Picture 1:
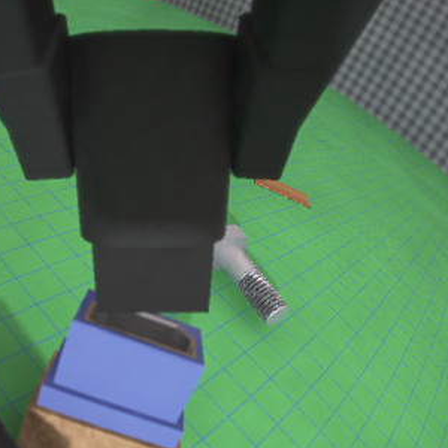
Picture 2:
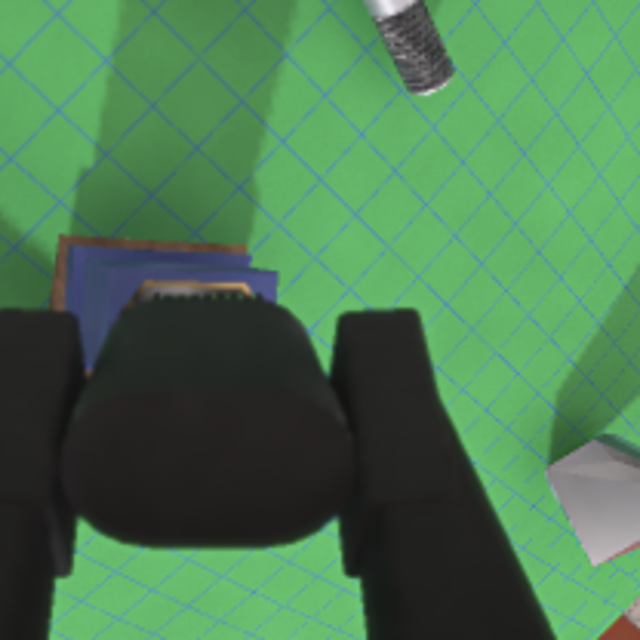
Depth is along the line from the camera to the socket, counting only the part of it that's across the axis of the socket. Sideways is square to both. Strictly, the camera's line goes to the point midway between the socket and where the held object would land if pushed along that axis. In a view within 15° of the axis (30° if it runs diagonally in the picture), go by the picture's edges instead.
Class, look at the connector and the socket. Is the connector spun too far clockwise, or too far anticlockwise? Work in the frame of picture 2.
anticlockwise

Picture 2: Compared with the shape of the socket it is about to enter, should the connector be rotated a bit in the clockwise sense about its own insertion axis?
Yes

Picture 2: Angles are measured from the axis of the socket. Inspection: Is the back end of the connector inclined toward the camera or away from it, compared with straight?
The back end is inclined 16.6° toward the camera.

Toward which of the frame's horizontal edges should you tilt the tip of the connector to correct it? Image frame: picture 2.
Toward the bottom edge
